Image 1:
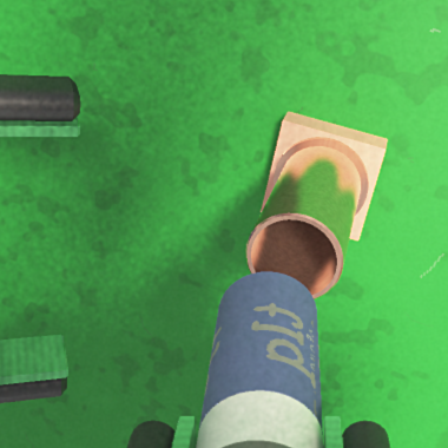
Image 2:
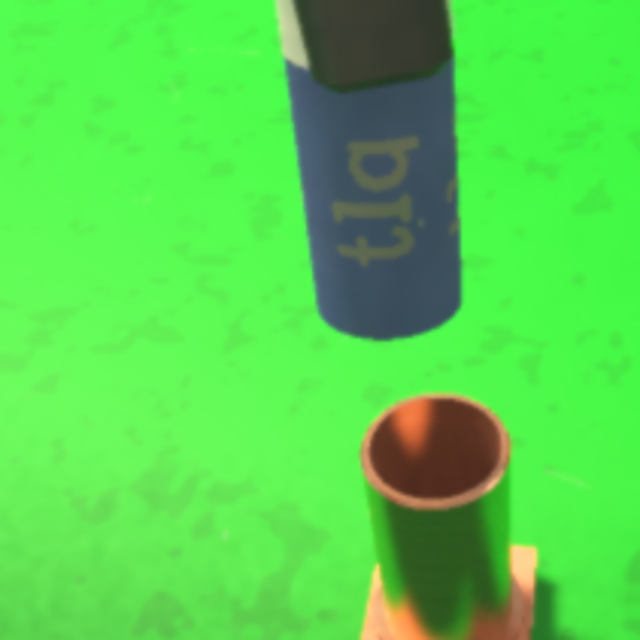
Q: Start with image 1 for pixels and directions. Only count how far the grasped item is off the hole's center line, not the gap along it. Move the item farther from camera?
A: Yes

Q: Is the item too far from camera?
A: No

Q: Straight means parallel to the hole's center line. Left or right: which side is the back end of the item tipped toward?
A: Right
